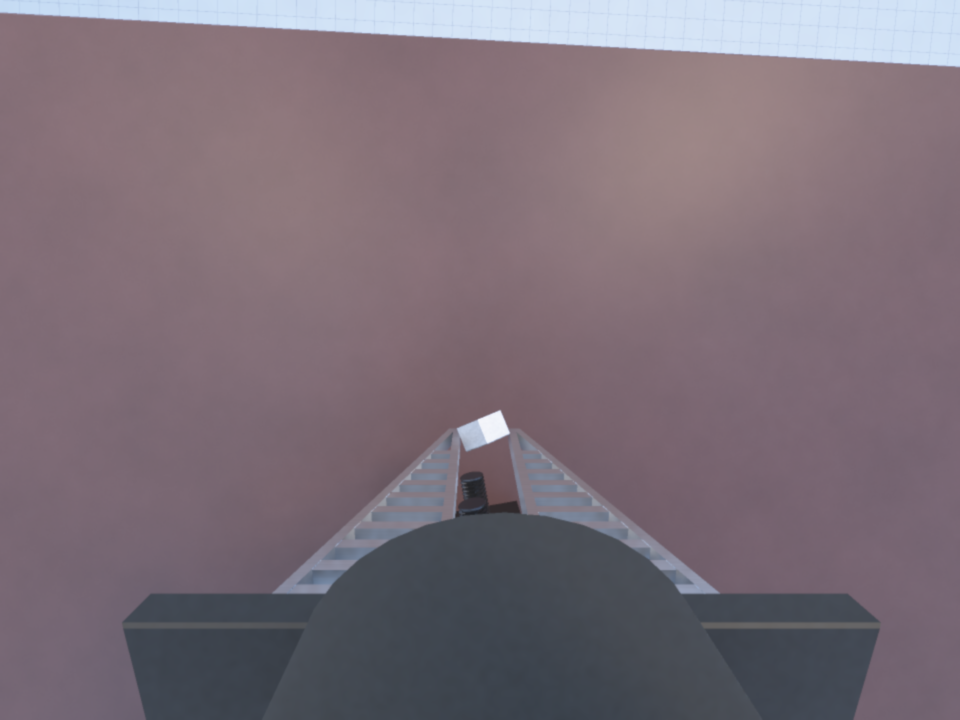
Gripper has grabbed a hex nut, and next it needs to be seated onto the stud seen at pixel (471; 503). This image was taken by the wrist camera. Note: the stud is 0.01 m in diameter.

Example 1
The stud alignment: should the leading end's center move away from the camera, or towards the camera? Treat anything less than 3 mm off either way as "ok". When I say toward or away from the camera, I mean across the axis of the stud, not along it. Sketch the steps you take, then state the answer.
Leading end at (488, 441), stud at (471, 503)
Gap along the axis ≈ 17.7 mm
Pushed straight on, it lands at (497, 490)
Its miss has a component of 8.2 px away from the camera
Scale that way ≈ 1.17 px/mm
Offset = 8.2 / 1.17 = 7.0 mm
Answer: Towards

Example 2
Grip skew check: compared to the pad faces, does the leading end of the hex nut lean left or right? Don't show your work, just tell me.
Right

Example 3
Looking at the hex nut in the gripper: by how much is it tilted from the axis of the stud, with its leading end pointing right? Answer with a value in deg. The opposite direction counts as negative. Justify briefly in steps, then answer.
Leading end at (488, 441)
10 mm back along its center line: (477, 415)
If it were straight, that would be at (483, 414)
The difference has a component of 6.0 px left
At about 2.84 px/mm, that's 6.0 / 2.84 = 2.1 mm
Its rear end leans asin(2.1 / 10) = 12° that way, so its leading end points right
Answer: 12

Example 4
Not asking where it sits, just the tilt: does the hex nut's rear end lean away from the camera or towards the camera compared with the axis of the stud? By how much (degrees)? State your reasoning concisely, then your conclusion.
Leading end at (488, 441)
10 mm back along its center line: (477, 415)
If it were straight, that would be at (483, 414)
The difference has a component of 1.2 px away from the camera
At about 0.57 px/mm, that's 1.2 / 0.57 = 2.1 mm
Its rear end leans asin(2.1 / 10) = 12° that way, so its leading end points towards the camera
Answer: Away, 12°
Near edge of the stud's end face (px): (472, 509)
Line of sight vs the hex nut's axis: 86°
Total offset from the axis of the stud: 11.7 mm
